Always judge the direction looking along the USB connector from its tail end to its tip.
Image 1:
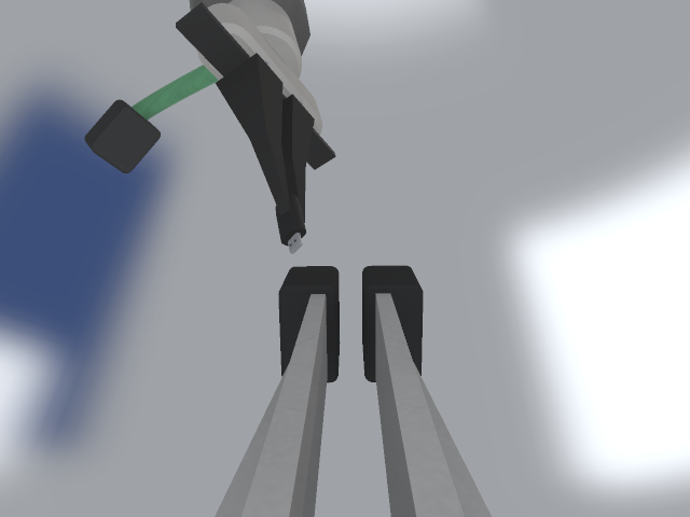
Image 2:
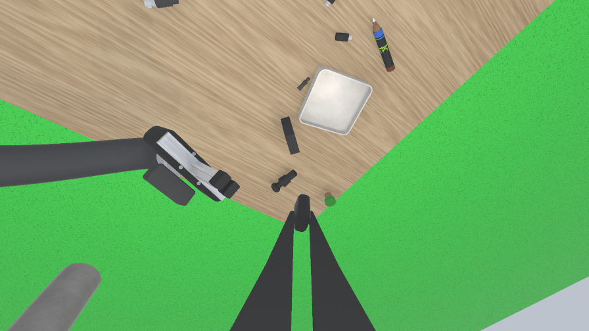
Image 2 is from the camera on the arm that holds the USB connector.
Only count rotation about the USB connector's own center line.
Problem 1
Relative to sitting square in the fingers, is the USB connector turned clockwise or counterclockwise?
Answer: Clockwise
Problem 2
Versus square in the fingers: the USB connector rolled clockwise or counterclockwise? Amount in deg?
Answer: Clockwise, 19°
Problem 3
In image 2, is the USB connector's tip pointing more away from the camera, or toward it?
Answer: Away
